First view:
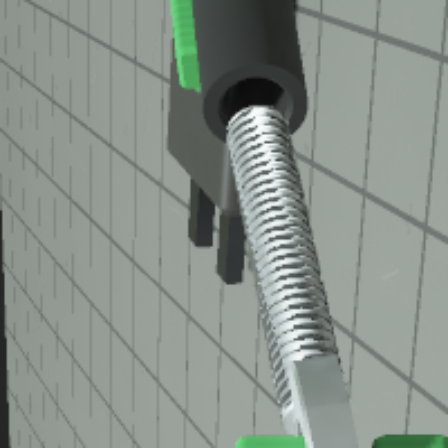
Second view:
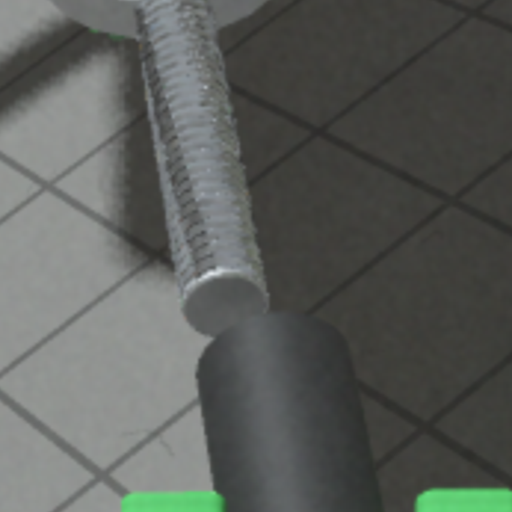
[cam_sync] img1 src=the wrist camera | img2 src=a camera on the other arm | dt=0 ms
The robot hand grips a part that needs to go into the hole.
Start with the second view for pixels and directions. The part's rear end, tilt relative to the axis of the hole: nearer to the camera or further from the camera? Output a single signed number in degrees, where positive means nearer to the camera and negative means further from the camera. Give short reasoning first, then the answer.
Leading end at [225, 307]
30 mm back along its center line: [176, 26]
If it were straight, that would be at [174, 8]
The difference has a component of 17.9 px further from the camera
At about 11.25 px/mm, that's 17.9 / 11.25 = 1.6 mm
Its rear end leans asin(1.6 / 30) = 3° that way, so its leading end points nearer to the camera
So: -3

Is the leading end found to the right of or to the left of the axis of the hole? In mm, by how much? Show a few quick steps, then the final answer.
Leading end at [225, 307], hole at [274, 368]
Gap along the axis ≈ 5.6 mm
Pushed straight in, it lands at [236, 371]
Its miss has a component of 37.4 px to the left
Scale that way ≈ 15.44 px/mm
Offset = 37.4 / 15.44 = 2.4 mm
So: 2.4 mm left

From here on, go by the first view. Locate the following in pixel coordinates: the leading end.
[257, 128]

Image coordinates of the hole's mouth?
[255, 107]

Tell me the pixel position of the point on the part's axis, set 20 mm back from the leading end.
[289, 287]

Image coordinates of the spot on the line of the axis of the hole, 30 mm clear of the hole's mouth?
[286, 346]

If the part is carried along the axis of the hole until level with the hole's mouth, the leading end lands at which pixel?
[251, 87]

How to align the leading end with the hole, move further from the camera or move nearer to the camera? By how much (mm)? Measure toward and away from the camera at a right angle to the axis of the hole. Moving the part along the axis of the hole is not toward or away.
2.5 mm further
